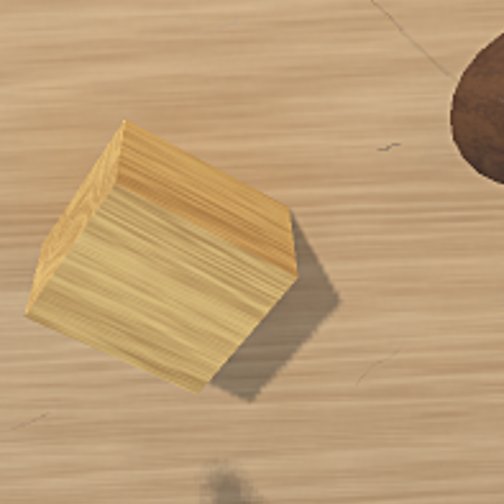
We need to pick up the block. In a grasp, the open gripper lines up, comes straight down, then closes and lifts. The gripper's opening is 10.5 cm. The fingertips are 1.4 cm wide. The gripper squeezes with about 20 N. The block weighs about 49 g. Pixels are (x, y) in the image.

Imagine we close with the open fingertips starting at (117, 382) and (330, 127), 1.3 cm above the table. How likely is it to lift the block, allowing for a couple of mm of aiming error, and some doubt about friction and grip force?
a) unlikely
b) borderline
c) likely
c
